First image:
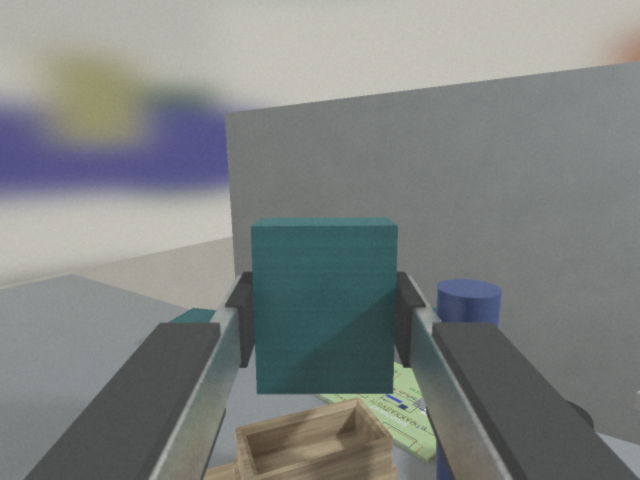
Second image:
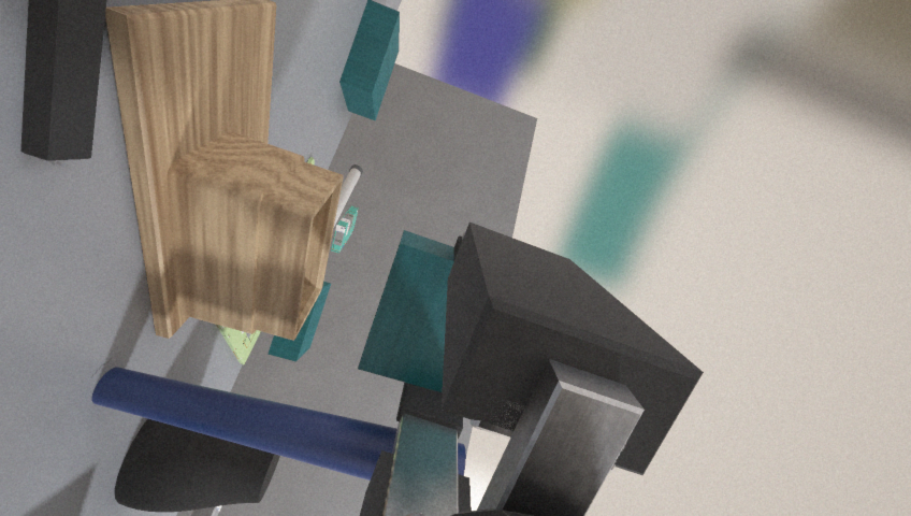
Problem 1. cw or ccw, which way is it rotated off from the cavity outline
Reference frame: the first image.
cw

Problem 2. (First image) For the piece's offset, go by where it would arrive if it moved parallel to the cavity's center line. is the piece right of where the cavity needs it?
yes

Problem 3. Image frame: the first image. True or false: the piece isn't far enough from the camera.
True

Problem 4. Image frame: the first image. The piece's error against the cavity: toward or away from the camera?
Toward

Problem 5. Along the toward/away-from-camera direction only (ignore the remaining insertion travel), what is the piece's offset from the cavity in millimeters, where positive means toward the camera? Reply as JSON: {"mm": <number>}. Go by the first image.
{"mm": 3.5}
